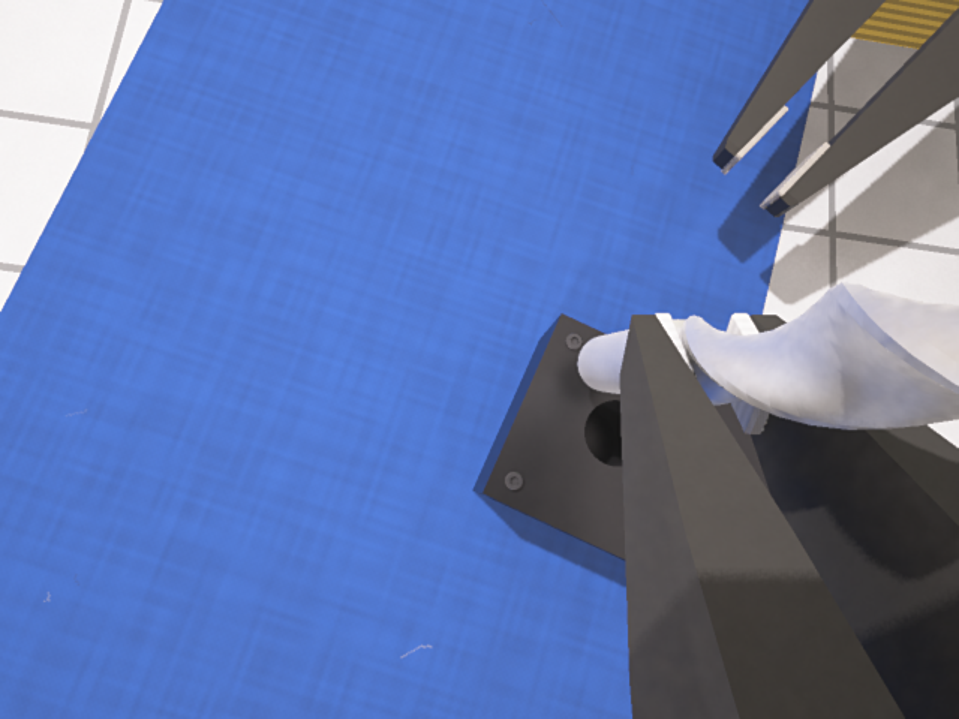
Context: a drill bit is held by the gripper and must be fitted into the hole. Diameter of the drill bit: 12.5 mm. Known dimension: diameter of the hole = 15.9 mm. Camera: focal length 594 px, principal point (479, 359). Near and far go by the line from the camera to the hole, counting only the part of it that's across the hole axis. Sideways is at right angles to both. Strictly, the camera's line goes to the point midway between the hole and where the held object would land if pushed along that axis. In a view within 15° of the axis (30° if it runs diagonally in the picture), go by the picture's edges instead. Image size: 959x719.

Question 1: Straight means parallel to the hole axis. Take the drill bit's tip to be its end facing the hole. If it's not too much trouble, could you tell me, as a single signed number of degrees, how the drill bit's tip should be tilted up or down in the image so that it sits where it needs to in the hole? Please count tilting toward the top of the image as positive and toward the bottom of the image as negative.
-8°
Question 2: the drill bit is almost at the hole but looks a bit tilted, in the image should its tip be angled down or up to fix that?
its tip should be angled down.
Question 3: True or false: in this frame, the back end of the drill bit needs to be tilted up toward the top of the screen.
True
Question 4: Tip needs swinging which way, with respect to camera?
Toward the camera.
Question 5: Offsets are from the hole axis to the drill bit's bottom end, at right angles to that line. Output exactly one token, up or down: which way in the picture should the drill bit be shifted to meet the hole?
down
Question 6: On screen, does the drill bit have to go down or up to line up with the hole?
Down
